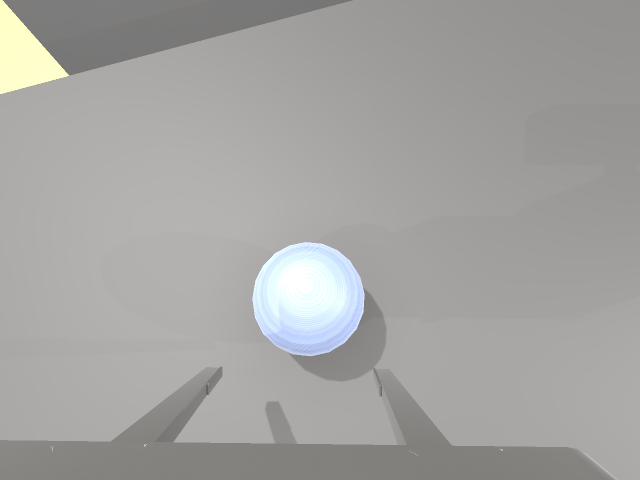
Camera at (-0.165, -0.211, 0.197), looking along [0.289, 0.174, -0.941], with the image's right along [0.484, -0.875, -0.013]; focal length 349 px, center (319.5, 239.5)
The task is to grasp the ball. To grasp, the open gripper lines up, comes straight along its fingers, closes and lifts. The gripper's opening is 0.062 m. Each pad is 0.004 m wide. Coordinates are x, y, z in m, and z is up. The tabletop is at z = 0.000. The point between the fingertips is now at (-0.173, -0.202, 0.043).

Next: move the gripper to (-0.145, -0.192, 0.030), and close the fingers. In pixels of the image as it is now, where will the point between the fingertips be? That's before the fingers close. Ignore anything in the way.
(309, 306)

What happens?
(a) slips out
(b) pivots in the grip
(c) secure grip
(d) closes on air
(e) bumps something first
c

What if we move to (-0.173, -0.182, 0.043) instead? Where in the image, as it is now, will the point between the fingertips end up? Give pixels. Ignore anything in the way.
(256, 347)

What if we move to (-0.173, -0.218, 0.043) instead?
(331, 392)

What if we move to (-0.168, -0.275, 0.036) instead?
(460, 455)

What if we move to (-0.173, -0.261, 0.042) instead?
(428, 450)
